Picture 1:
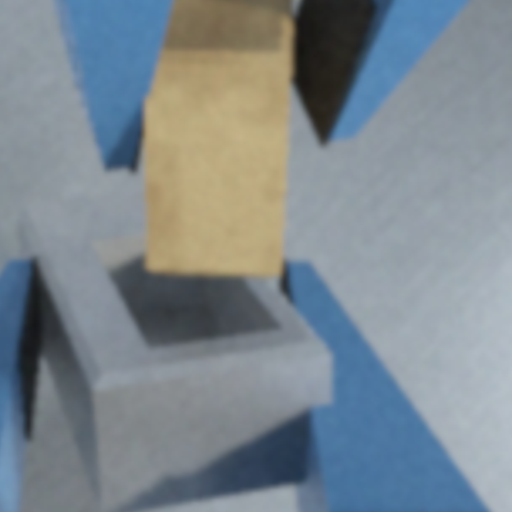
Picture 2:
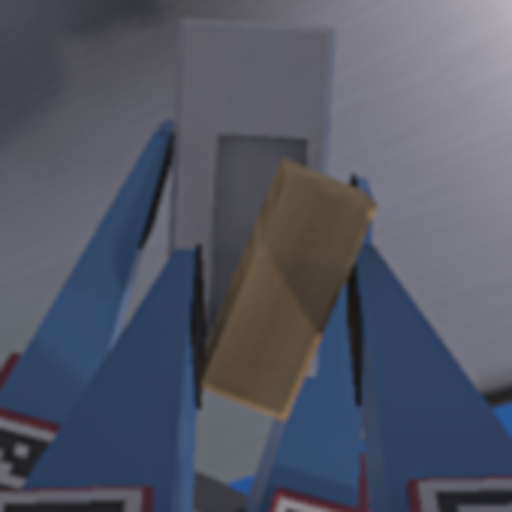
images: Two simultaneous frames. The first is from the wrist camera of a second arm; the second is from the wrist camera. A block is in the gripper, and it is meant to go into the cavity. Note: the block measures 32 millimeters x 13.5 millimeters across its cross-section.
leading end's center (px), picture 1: (223, 212)
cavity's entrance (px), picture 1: (178, 281)
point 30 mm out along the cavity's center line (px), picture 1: (165, 22)
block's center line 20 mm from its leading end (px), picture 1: (226, 37)
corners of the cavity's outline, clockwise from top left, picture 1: (89, 241), (201, 226), (283, 328), (148, 349)
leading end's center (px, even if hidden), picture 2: (283, 270)
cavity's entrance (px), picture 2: (256, 239)
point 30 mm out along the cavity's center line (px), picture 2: (250, 245)
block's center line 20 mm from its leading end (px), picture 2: (284, 293)
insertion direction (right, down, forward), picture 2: [0.00, -0.05, 1.00]
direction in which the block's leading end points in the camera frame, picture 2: [-0.02, -0.15, 0.99]
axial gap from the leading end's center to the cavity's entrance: 9.3 mm
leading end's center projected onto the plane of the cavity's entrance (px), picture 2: (283, 267)
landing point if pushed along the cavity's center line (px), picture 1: (225, 289)
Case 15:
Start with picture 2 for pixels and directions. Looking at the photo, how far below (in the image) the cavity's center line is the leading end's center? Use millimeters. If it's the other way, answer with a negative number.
4.5
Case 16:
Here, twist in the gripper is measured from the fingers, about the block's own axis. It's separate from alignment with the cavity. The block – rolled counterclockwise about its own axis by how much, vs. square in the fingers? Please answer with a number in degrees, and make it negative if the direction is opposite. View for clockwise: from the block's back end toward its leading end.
-24
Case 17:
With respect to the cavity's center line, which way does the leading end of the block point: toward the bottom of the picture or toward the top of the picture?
up
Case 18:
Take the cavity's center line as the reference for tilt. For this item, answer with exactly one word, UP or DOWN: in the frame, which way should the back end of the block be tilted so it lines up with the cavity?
UP
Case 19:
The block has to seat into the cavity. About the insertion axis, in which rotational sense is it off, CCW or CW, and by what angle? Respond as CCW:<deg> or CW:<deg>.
CW:19
